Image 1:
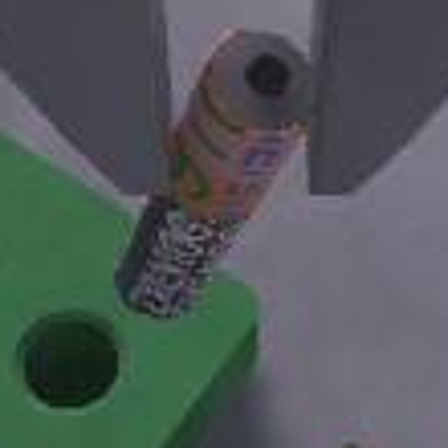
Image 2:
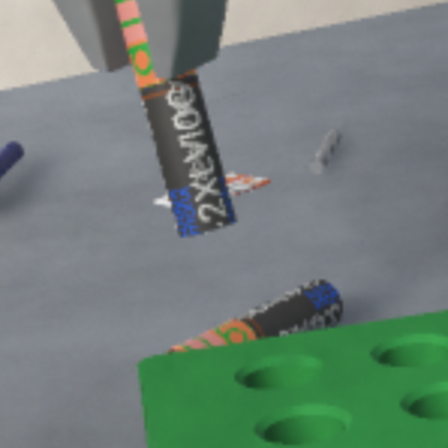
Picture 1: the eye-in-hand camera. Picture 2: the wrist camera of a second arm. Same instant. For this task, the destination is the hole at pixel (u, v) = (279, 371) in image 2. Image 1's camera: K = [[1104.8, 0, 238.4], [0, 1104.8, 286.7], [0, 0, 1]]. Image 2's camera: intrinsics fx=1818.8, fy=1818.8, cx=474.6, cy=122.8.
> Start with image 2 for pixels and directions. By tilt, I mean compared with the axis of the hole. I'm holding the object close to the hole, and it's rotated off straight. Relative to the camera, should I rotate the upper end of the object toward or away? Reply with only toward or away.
toward

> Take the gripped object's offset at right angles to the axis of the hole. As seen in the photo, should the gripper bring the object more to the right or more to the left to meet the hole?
It should bring it more to the right.

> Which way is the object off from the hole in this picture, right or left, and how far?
Left, 10 mm

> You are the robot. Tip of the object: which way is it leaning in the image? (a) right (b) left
a

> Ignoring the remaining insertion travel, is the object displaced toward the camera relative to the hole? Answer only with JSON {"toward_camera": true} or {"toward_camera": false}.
{"toward_camera": false}

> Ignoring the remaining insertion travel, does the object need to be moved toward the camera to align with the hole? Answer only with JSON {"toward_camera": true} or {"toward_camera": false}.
{"toward_camera": true}

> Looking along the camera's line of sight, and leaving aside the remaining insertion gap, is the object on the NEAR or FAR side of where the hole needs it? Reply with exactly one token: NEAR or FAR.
FAR
